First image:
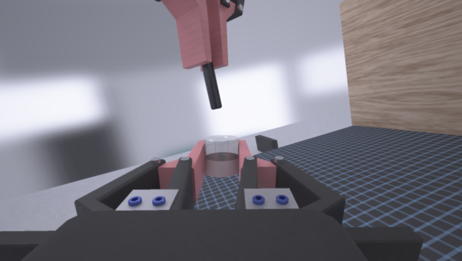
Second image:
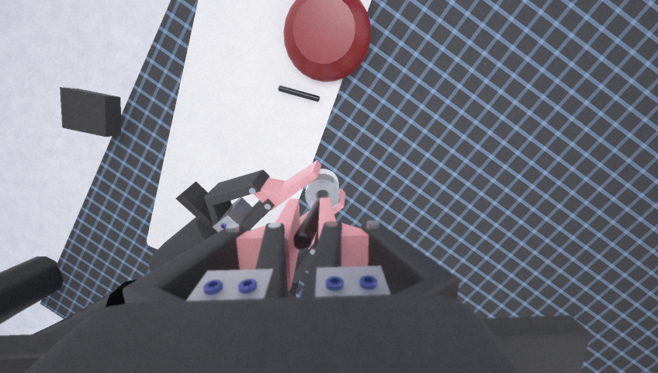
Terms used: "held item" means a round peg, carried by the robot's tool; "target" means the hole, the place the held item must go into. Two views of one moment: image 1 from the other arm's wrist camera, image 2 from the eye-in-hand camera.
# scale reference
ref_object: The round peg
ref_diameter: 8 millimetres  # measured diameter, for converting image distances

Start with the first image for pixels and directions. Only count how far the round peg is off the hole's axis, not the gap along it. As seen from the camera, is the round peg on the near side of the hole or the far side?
far
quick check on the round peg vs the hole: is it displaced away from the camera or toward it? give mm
away from the camera, 2.5 mm
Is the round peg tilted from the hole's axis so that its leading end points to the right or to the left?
Right
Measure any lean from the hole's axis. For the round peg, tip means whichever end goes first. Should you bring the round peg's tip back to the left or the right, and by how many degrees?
The left, 11°
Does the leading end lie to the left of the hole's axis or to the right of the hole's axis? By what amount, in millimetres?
2.9 mm left
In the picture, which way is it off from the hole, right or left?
left
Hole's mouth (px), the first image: [221, 137]
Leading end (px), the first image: [216, 109]
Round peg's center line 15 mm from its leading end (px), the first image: [212, 87]
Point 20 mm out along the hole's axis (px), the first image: [221, 108]
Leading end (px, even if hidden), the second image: [321, 203]
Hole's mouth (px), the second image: [322, 196]
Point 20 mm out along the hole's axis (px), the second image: [322, 209]
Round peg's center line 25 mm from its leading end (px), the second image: [314, 216]
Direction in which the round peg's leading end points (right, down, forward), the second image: [0.10, -0.22, 0.97]
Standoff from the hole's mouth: 19.5 mm
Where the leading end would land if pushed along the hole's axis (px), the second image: [322, 190]
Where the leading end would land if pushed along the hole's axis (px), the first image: [217, 137]
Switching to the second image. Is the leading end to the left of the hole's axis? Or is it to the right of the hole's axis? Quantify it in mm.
0.3 mm left
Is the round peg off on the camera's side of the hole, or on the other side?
the camera's side
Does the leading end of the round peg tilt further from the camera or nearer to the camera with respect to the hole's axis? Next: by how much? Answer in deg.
8 degrees further
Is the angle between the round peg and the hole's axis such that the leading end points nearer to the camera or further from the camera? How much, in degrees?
8 degrees further
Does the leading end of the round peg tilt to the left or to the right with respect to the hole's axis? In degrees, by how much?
8 degrees right
